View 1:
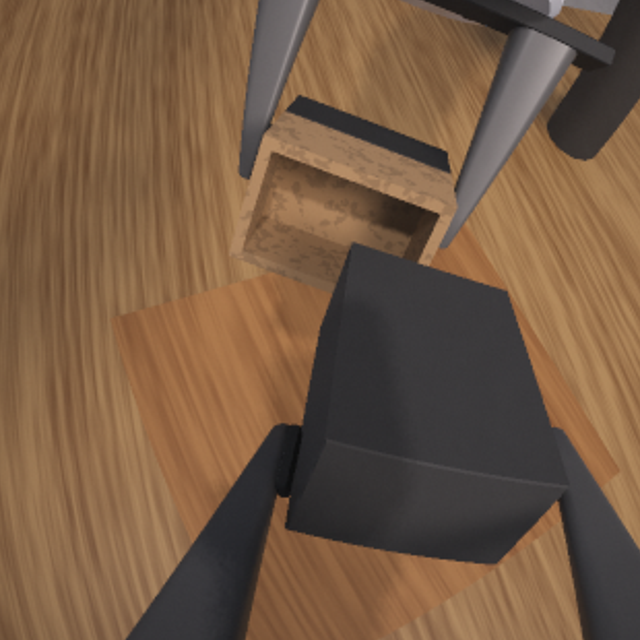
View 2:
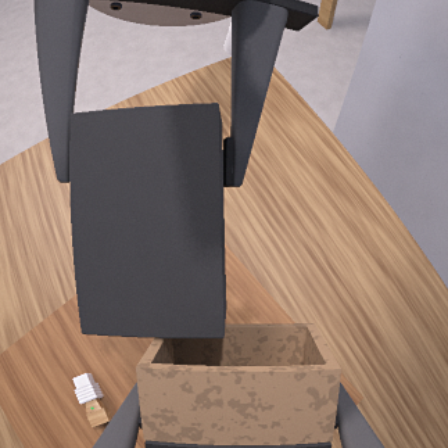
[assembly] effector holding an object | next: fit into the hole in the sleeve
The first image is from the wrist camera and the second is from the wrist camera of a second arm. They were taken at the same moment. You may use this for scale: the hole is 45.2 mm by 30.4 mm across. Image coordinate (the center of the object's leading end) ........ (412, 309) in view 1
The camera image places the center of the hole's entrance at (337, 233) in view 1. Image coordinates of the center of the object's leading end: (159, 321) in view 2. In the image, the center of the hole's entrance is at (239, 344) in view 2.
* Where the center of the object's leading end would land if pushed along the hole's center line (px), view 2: (159, 326)
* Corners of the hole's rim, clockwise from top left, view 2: (172, 325), (306, 326), (326, 364), (150, 363)

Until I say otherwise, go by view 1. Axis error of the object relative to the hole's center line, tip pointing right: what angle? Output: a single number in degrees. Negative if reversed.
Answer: -2

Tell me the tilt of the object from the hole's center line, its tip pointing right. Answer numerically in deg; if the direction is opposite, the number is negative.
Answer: -2
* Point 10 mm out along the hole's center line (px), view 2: (239, 312)
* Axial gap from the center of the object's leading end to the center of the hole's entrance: 2 mm
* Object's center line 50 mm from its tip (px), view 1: (419, 447)

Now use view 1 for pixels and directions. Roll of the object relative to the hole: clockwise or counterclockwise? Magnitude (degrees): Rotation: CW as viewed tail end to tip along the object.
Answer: Counterclockwise, 1°
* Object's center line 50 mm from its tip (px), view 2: (152, 169)
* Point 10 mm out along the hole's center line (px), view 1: (332, 252)

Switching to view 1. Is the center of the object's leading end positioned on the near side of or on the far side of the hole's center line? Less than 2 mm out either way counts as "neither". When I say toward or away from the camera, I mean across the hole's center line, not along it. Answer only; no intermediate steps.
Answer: Far side

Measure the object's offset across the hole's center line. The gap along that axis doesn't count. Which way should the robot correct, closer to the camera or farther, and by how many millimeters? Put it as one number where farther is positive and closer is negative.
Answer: -20 mm

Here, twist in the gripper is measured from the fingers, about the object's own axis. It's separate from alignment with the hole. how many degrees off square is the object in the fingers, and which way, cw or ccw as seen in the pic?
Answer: 21° cw
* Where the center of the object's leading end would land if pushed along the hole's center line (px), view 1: (412, 306)
